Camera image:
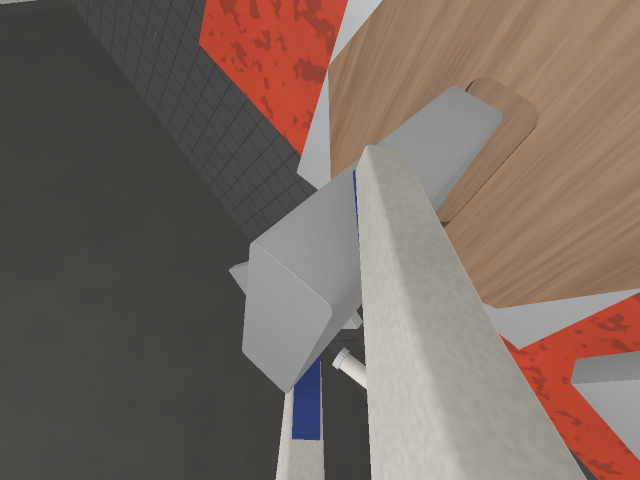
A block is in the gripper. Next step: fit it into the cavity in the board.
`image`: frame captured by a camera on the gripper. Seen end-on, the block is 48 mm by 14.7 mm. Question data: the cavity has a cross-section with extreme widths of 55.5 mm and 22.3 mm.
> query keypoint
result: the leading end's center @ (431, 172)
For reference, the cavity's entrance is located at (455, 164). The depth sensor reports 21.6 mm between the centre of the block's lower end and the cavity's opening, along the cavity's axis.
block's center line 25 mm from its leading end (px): (387, 218)
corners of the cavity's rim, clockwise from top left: (478, 69), (548, 113), (439, 234), (394, 199)
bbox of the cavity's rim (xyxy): [394, 69, 548, 234]
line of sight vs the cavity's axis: 30 deg
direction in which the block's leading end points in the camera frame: [0.62, -0.56, 0.56]
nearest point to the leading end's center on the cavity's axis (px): (429, 193)
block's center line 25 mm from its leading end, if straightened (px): (389, 215)
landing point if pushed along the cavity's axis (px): (459, 144)
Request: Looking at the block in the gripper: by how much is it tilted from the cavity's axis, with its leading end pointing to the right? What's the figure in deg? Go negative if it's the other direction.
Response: 1
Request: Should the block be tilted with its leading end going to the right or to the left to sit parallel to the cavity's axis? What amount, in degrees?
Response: 1 deg left
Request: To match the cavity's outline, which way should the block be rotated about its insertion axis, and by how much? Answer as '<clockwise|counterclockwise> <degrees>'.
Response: clockwise 2
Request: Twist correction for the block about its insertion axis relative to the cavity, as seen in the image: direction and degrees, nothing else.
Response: clockwise 2°
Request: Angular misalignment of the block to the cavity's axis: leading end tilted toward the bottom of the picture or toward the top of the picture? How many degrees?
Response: 3 deg up
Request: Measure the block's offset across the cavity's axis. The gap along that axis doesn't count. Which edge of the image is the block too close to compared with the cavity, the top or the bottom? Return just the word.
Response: top
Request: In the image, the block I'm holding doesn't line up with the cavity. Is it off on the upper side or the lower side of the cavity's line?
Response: upper
